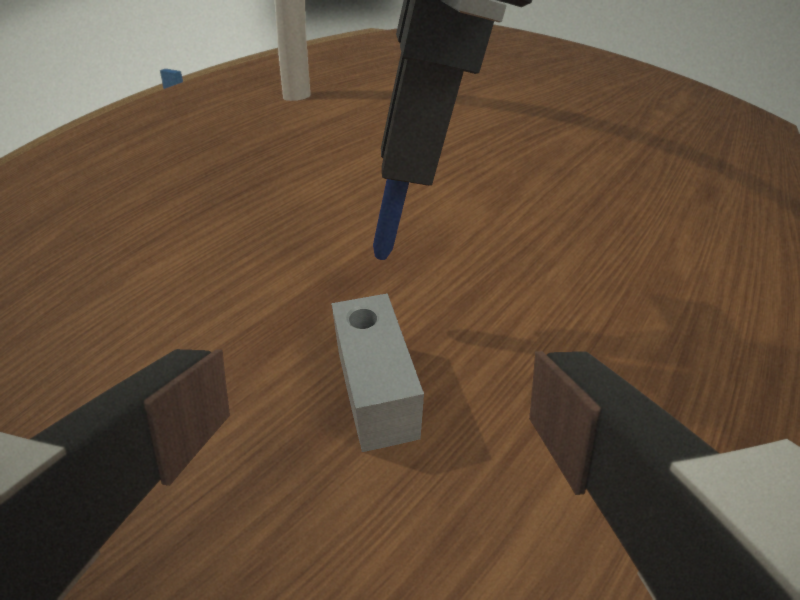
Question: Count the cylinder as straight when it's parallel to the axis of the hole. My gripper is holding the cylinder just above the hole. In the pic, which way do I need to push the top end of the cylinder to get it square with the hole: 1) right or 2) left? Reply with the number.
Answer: 2
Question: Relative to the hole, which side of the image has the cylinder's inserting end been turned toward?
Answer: Left
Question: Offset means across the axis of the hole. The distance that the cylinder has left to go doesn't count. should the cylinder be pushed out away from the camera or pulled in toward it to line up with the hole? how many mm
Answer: pulled in toward the camera, 36.5 mm
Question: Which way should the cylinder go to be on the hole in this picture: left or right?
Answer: left
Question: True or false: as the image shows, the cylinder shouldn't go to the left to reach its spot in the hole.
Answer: False
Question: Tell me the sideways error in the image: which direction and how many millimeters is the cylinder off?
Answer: Right, 10.7 mm
